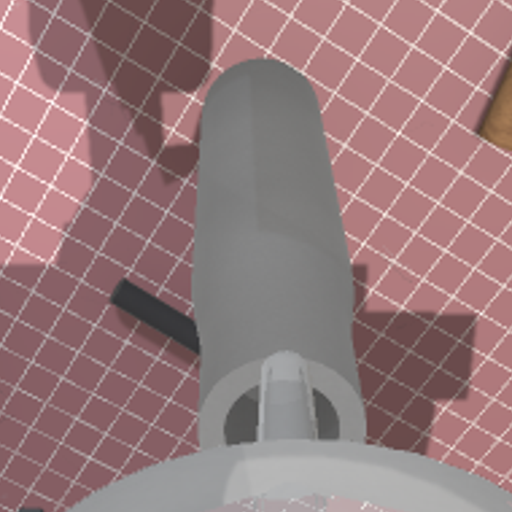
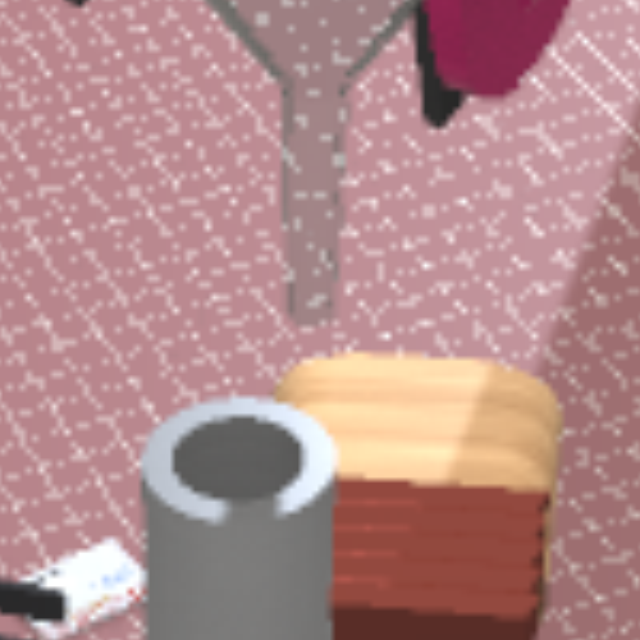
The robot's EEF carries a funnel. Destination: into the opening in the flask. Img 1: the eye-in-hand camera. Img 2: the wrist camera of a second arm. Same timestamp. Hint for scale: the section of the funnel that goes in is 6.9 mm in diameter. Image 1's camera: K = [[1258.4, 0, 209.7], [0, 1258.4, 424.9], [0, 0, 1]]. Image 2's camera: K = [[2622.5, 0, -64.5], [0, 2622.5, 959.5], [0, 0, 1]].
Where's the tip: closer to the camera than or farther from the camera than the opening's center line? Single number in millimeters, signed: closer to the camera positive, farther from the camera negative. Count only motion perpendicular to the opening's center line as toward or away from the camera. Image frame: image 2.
-12.0
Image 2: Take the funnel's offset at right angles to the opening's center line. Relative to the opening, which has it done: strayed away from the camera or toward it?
away
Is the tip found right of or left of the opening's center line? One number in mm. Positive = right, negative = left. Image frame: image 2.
+7.6
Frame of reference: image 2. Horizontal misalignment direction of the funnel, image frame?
right
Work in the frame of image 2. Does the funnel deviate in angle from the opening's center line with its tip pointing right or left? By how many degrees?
0°
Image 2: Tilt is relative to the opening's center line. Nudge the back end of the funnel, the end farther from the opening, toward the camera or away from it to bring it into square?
Toward the camera
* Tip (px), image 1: (285, 372)
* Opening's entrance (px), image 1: (281, 430)
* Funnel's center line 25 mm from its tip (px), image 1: (289, 493)
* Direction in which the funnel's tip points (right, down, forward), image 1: [0.04, -0.50, 0.87]
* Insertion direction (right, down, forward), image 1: [0.01, -0.52, 0.85]
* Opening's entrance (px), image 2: (238, 458)
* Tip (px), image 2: (310, 311)
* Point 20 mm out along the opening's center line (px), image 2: (238, 307)
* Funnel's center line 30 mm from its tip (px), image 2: (315, 58)
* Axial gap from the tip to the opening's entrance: 10.5 mm
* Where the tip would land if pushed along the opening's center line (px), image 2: (307, 389)
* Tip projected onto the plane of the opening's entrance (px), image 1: (282, 330)
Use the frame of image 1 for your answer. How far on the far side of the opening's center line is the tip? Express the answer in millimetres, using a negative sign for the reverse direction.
-14.1
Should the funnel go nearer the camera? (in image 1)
No
